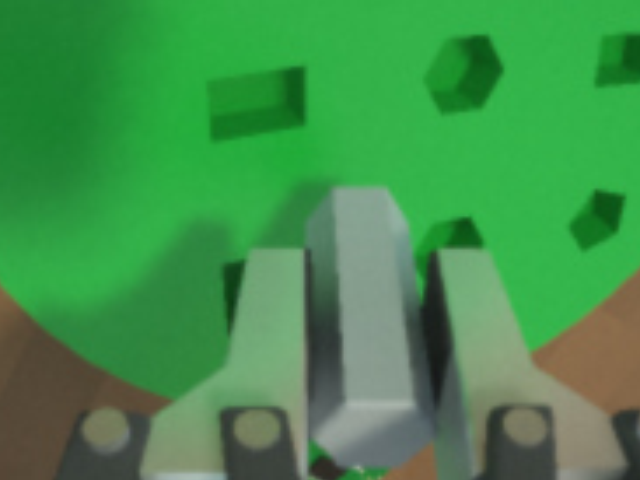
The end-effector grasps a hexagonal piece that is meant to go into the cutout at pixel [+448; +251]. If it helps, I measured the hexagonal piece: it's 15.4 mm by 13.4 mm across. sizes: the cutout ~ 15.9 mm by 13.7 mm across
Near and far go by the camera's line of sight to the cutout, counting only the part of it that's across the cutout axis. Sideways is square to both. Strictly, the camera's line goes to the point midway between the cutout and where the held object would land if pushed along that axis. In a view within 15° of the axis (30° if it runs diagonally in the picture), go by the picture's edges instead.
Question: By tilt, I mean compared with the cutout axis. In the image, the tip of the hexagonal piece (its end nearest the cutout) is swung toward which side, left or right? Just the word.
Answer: right
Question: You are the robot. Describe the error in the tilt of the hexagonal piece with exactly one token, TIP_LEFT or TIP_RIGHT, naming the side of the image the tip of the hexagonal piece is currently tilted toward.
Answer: TIP_RIGHT
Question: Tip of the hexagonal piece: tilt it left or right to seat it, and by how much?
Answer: Left by 21°
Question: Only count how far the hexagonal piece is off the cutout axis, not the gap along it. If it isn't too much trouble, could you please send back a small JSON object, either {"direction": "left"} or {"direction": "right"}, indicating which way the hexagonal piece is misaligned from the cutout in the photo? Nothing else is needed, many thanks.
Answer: {"direction": "left"}
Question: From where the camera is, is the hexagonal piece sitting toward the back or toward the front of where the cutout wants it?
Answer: front
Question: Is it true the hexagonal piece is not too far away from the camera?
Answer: Yes
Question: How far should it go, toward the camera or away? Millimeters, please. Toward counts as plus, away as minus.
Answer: -29.5 mm
